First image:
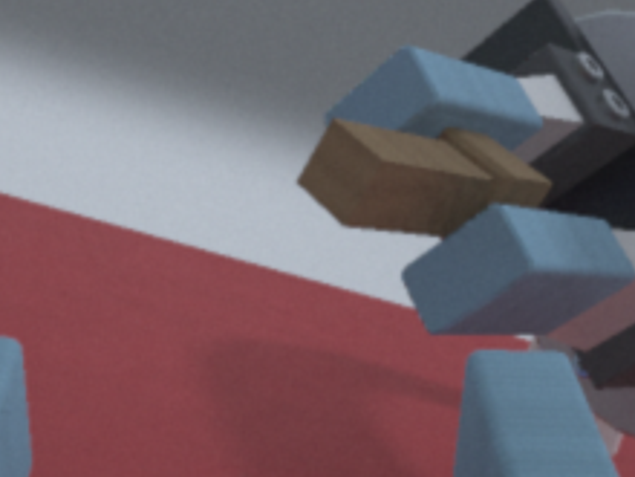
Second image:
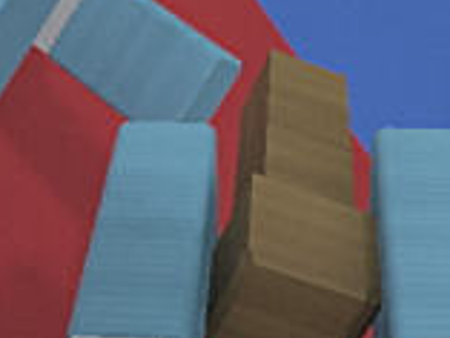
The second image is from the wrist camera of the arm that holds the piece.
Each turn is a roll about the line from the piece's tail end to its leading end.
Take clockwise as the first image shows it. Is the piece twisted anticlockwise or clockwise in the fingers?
anticlockwise
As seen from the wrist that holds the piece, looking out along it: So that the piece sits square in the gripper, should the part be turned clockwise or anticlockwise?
anticlockwise
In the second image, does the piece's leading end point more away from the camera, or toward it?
away
